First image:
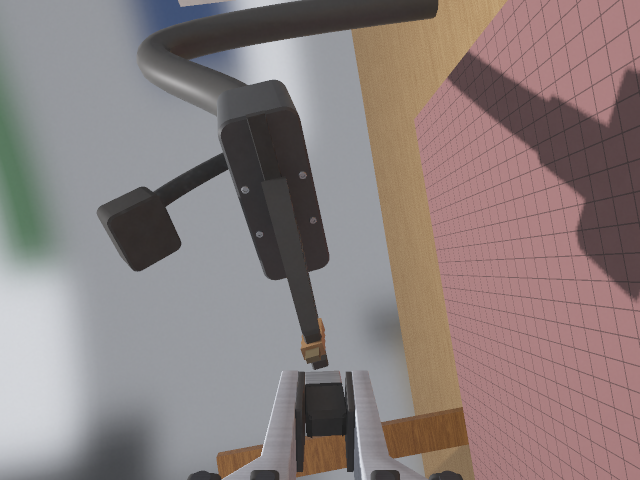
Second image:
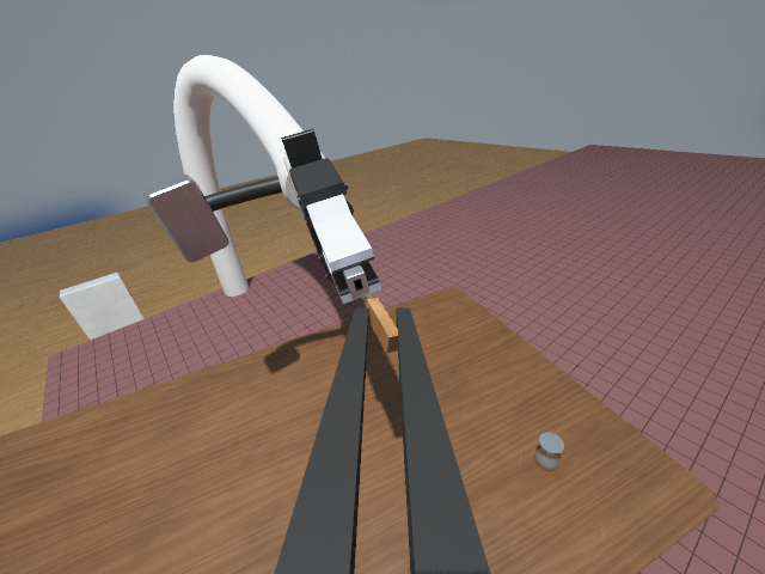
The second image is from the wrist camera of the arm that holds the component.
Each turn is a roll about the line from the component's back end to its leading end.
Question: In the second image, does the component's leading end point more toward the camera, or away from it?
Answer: away
